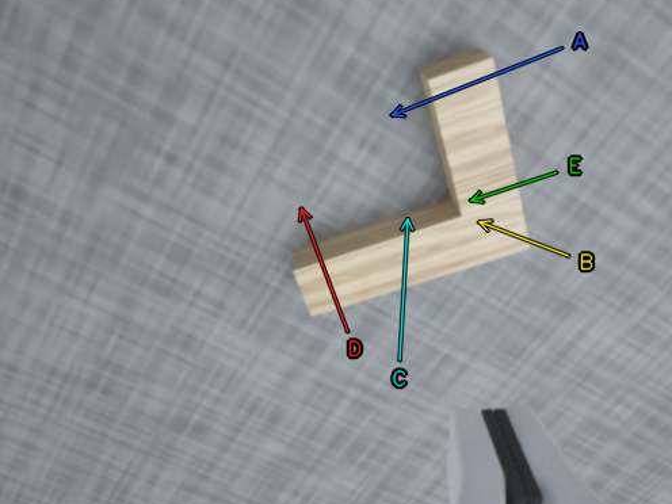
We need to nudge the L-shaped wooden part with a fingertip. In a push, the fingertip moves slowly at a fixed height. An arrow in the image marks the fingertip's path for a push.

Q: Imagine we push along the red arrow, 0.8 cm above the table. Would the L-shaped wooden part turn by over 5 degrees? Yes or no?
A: Yes
